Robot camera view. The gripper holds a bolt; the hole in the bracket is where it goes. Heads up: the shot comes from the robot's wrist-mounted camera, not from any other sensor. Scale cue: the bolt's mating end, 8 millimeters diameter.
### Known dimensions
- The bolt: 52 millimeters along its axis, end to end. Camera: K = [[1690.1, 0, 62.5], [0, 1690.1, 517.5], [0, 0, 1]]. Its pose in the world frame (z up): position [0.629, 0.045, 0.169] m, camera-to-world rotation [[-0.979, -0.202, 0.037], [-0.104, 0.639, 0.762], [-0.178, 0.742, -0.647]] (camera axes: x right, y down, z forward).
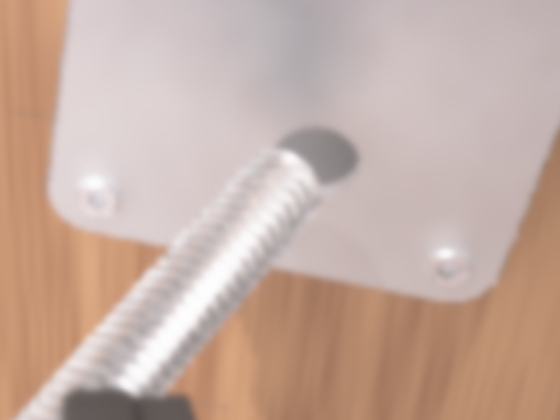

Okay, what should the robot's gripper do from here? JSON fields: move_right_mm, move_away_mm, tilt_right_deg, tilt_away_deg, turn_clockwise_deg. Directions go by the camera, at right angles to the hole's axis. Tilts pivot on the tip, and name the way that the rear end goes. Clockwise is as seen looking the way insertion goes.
{"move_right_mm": 2.5, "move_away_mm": 3.3, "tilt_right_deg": 24, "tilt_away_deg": -5, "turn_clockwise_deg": 0}
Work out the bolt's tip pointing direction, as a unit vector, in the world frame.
[-0.40, -0.12, -0.91]
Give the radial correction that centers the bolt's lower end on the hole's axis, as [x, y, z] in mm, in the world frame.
[-2.8, 3.0, 0.0]
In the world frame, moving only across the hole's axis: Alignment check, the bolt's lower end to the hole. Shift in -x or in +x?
-x
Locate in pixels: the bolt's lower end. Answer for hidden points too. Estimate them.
(285, 184)
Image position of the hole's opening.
(315, 163)
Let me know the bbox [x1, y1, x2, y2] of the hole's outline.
[271, 127, 359, 199]
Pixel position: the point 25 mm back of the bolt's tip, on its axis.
(136, 354)
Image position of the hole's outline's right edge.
(359, 169)
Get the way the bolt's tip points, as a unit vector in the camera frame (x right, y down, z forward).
[0.56, -0.67, 0.48]
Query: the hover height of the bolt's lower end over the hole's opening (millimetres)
8 mm
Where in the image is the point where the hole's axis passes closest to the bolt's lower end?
(308, 215)
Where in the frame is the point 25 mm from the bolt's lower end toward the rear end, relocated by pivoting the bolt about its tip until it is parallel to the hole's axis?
(257, 371)
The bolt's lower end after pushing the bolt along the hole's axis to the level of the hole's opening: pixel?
(293, 132)
